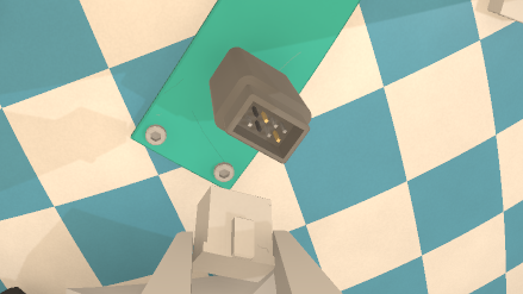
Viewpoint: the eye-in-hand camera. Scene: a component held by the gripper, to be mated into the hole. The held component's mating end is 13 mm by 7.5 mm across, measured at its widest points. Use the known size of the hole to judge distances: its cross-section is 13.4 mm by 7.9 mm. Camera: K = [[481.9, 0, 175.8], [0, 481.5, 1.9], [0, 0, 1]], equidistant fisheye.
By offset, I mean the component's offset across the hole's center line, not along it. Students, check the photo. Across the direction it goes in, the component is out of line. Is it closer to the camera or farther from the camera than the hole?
Farther
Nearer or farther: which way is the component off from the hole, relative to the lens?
Farther
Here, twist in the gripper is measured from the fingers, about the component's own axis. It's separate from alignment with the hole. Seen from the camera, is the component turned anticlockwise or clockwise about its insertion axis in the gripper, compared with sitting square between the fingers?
Clockwise
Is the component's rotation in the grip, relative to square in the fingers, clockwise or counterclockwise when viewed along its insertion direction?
Clockwise
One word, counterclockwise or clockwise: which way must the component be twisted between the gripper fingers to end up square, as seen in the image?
counterclockwise
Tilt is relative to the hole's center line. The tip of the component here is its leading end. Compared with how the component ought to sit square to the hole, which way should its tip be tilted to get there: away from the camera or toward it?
Away from the camera
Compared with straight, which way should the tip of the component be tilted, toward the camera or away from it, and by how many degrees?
Away from the camera, 22°
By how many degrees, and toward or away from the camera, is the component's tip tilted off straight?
22 degrees, toward the camera.
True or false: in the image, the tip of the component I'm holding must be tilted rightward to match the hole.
False
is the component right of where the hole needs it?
no
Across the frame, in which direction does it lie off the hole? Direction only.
left
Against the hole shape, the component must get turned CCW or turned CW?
CW
